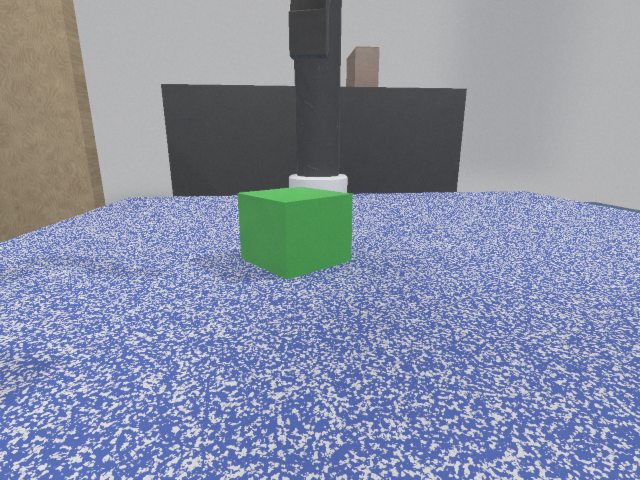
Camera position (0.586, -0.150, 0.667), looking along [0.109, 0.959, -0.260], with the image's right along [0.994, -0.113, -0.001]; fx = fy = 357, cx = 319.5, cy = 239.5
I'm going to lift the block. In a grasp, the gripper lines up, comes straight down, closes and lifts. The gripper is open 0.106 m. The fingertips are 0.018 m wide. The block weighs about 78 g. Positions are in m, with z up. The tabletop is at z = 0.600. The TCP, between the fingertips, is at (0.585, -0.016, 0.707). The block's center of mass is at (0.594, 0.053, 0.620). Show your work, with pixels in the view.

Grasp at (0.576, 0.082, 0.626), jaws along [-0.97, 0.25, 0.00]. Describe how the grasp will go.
Open fingertips: (187, 206) and (346, 210)
Their height above the table: 0.026 m
Way in: clear.
The fingers overlap it by 0.013 m from their tips.
They meet a corner or a slope.
That's too steep for friction to hold.
Answer: It slips out as the fingers close.
